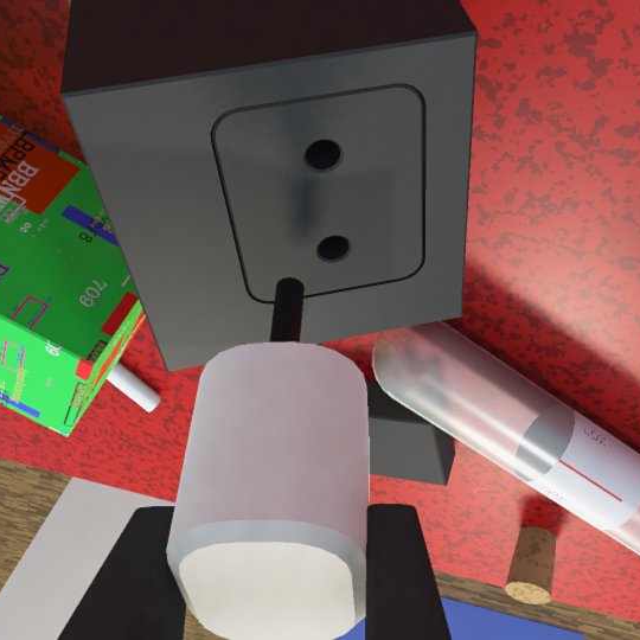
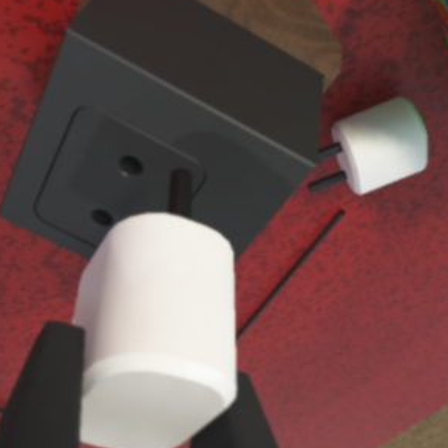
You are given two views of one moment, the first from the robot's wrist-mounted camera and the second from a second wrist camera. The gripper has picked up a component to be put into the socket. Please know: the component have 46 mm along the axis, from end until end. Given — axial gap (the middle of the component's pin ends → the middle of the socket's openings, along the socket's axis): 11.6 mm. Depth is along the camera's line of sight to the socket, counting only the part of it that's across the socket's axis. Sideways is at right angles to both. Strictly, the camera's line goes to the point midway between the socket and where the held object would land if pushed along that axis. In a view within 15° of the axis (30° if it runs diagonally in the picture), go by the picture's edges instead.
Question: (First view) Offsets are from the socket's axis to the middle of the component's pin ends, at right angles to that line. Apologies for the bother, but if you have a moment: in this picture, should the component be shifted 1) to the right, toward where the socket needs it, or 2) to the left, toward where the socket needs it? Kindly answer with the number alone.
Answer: 1
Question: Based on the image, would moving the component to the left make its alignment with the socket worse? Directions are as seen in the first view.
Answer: Yes
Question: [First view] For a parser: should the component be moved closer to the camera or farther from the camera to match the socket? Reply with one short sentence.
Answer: It should be moved closer to the camera.
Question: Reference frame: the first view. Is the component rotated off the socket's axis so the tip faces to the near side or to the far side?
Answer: far side
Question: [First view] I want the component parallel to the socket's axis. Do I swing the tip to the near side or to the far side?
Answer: near side
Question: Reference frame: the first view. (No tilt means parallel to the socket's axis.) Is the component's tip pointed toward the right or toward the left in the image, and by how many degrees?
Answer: Toward the right, 12°
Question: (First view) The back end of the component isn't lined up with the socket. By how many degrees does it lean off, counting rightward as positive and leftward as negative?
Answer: -12°
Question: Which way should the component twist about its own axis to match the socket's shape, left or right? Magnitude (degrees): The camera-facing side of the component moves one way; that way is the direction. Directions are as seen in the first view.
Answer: 2° left
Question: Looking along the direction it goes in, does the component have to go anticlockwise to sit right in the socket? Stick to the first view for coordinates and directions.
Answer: Yes
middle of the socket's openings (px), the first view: (329, 205)
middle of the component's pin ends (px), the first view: (296, 327)
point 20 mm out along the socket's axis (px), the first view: (352, 291)
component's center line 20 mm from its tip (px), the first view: (287, 427)
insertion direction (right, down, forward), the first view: [-0.20, -0.72, 0.67]
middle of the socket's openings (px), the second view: (115, 193)
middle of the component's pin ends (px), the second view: (161, 203)
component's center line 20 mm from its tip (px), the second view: (154, 282)
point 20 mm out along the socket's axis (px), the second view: (86, 253)
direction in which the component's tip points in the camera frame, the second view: [0.00, -0.72, 0.69]
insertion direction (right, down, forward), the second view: [0.17, -0.63, 0.76]
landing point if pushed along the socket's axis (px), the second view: (173, 170)
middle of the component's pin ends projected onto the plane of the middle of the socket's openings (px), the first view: (286, 279)
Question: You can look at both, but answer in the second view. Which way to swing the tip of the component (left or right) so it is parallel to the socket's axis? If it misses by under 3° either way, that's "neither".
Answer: right
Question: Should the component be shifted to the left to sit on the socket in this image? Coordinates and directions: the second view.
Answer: Yes
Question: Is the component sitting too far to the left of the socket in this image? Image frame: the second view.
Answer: No
